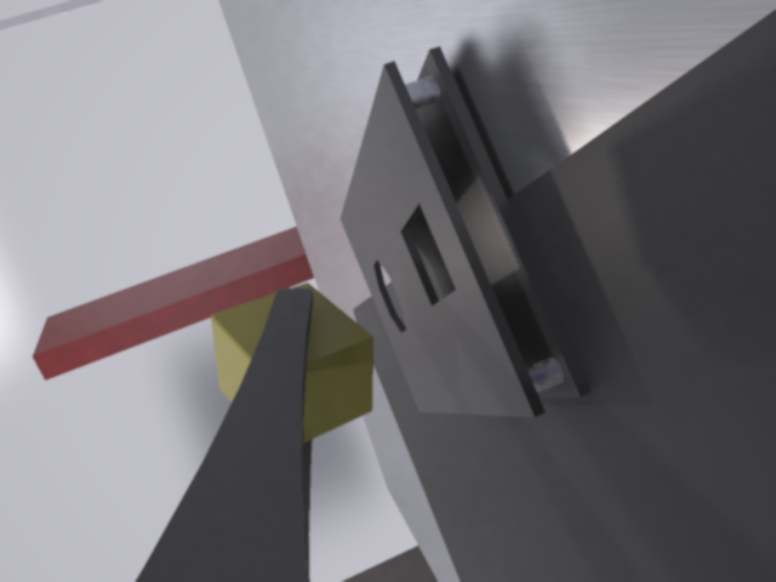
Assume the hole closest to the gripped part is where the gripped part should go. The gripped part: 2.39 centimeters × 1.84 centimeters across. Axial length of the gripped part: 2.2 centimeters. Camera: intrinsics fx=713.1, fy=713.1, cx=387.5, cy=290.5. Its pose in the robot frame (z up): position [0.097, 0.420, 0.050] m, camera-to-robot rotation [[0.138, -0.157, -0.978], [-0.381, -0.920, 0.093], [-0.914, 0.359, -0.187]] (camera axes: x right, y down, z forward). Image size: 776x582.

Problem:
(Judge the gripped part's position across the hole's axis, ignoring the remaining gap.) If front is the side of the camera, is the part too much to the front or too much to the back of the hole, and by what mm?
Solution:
Too much to the front, 3 mm.

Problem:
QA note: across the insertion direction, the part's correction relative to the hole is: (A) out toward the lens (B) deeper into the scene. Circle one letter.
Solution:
B

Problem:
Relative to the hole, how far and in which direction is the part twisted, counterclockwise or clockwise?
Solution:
It's twisted 44° clockwise.

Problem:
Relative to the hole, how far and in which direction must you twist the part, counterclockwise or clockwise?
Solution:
Twist it 44° counterclockwise.

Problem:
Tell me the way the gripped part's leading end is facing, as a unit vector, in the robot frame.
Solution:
[-0.35, 0.01, -0.94]

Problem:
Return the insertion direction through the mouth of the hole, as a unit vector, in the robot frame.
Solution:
[0.00, 0.00, -1.00]

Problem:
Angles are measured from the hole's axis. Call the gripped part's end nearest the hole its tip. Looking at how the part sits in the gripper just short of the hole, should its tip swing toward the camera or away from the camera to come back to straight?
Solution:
Its tip should swing 20° toward the camera.

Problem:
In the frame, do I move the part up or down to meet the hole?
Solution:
up

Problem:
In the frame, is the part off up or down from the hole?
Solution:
down

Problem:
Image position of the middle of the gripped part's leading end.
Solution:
(340, 344)

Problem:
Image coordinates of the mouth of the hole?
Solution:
(425, 258)

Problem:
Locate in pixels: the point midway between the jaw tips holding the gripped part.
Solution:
(298, 337)

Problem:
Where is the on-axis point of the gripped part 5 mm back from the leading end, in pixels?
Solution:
(319, 353)

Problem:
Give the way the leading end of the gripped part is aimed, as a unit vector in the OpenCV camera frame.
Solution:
[0.81, -0.29, 0.51]

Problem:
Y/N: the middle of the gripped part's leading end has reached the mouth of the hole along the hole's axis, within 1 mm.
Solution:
No

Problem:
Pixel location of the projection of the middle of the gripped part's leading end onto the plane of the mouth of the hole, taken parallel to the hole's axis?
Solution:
(446, 302)
